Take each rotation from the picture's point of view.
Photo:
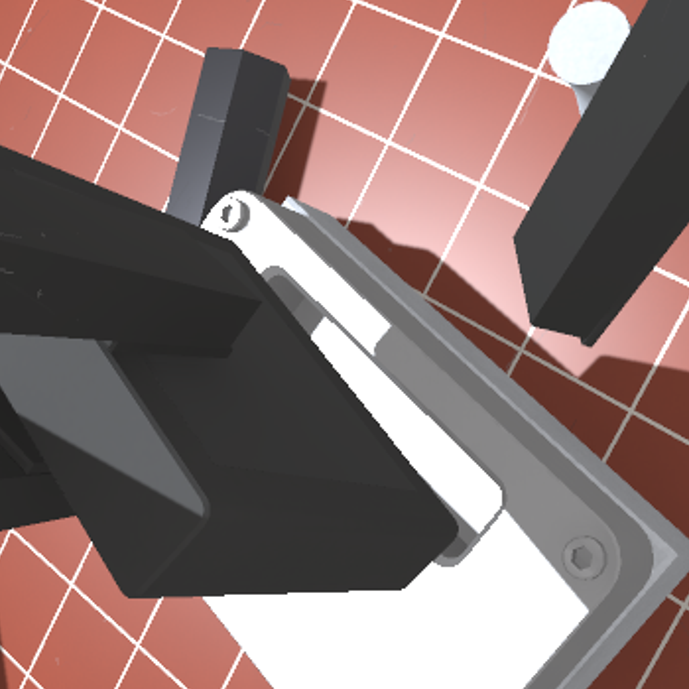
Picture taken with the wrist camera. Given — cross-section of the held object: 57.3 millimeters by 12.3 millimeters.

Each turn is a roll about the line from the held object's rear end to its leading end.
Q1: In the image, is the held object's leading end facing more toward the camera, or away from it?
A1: Away

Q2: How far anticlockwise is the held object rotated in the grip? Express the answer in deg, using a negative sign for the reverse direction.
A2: -5
